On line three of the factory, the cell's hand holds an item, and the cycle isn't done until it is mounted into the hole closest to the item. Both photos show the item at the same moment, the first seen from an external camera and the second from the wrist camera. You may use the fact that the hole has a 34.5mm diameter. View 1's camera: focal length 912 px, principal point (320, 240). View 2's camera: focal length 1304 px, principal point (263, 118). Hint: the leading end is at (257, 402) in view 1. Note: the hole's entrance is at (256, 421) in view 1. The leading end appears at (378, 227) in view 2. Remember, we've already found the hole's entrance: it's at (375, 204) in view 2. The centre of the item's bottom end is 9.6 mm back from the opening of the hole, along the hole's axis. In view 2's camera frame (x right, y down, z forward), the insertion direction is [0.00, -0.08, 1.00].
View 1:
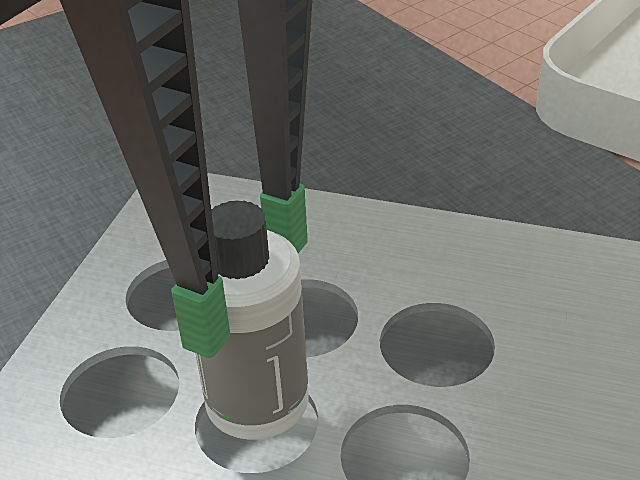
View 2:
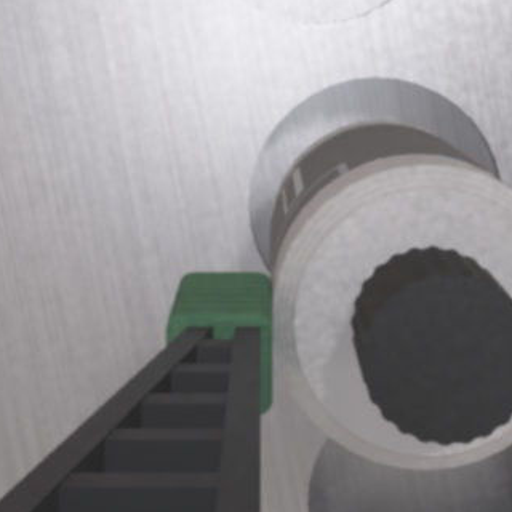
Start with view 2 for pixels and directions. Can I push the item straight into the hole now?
Yes. It's lined up and straight, so guide it straight in.
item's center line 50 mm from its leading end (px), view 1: (240, 265)
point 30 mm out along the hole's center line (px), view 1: (247, 347)
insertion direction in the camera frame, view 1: [0.04, 0.76, 0.65]
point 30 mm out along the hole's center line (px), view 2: (398, 243)
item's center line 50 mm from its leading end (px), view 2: (426, 318)
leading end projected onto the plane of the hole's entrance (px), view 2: (372, 215)
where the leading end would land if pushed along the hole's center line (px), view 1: (260, 424)
